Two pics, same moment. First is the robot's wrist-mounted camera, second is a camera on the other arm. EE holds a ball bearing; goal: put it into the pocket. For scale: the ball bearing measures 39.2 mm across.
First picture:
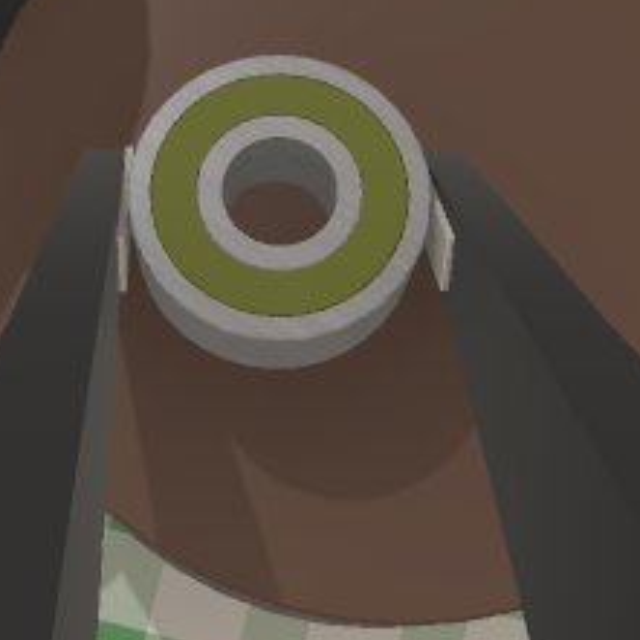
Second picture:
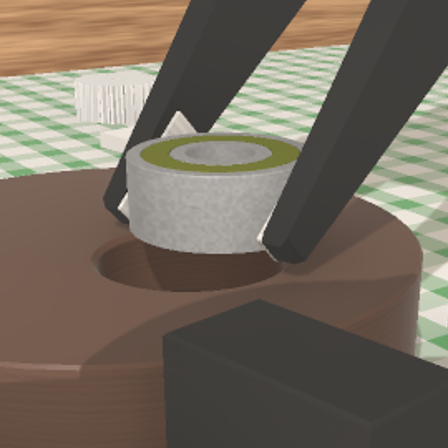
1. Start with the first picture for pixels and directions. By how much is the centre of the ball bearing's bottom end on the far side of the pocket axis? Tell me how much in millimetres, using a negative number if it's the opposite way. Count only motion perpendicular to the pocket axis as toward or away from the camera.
-9.0
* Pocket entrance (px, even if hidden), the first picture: (275, 183)
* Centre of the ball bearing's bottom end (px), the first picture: (276, 230)
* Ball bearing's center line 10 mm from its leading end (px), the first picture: (278, 205)
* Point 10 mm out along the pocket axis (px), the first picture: (277, 157)
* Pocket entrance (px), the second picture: (191, 255)
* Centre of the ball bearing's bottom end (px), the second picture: (221, 223)
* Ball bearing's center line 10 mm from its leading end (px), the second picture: (220, 177)
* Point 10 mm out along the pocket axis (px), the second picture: (190, 209)
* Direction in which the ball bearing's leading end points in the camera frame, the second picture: [0.00, 0.90, 0.44]
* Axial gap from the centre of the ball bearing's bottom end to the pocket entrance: 5.0 mm
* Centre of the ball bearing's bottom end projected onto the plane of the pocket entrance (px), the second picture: (221, 245)
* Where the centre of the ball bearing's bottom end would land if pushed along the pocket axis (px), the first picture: (275, 242)
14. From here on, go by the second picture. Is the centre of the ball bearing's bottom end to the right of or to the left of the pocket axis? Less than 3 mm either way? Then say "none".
Right
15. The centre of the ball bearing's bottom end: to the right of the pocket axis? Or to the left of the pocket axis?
Right
